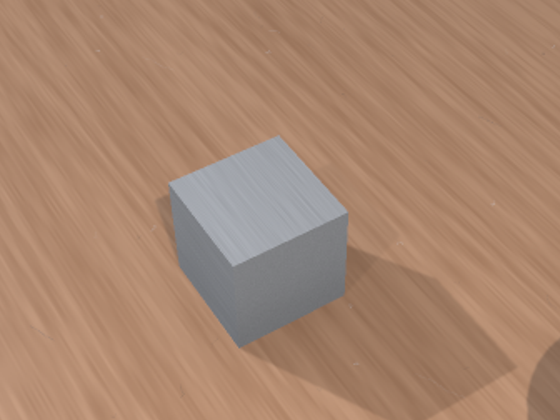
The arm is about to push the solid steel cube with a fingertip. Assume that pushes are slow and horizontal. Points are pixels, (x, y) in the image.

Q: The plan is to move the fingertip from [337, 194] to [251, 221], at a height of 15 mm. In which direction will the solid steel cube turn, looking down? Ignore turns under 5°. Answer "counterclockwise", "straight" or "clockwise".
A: counterclockwise
